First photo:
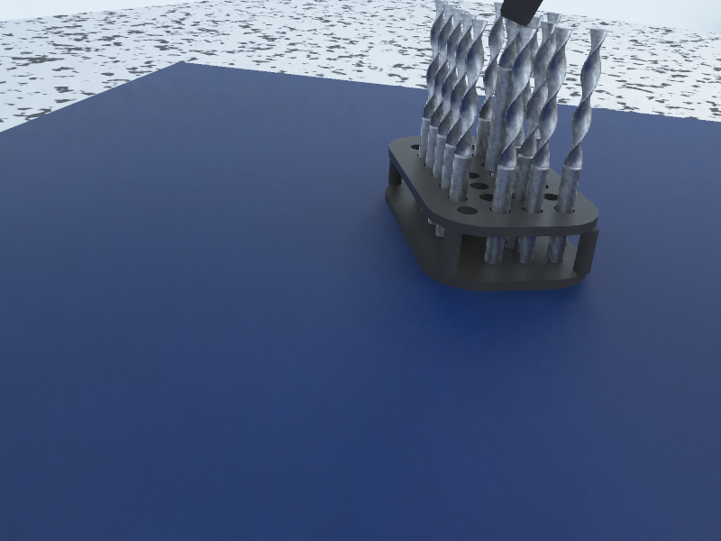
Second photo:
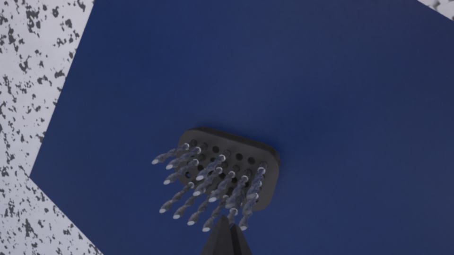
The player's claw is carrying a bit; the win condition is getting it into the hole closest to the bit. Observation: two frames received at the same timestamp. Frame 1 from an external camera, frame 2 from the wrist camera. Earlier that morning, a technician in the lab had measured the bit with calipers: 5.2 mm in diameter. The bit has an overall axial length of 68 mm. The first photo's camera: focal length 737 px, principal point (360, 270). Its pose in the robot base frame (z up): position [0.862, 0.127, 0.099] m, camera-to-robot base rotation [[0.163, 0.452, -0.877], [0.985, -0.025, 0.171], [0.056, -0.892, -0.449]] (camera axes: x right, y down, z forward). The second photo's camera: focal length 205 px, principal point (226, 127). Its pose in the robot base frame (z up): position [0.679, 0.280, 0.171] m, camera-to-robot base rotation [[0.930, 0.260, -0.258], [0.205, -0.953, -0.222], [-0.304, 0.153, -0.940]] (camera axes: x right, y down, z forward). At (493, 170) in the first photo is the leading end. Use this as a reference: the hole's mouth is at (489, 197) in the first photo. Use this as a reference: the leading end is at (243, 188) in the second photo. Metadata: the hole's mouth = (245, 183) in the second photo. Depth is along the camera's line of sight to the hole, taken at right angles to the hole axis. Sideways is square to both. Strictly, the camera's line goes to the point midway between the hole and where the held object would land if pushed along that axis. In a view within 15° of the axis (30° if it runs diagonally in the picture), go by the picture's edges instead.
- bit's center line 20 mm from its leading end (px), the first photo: (502, 104)
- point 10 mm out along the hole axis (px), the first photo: (493, 166)
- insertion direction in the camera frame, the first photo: [-0.06, 0.89, 0.45]
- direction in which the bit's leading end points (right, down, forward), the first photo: [-0.04, 0.87, 0.49]
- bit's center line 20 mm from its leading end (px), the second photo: (237, 202)
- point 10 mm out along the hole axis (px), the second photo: (242, 189)
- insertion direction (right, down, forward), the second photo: [0.30, -0.15, 0.94]
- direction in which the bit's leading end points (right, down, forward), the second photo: [0.26, -0.19, 0.95]
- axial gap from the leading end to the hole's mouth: 8.8 mm
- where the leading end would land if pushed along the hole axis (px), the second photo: (245, 183)
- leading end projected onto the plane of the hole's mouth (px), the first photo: (489, 197)
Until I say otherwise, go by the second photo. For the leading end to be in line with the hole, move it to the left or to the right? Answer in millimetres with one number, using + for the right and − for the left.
-0.1
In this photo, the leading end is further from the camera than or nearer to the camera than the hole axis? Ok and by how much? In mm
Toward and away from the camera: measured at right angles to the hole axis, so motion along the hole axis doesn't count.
0.0 mm
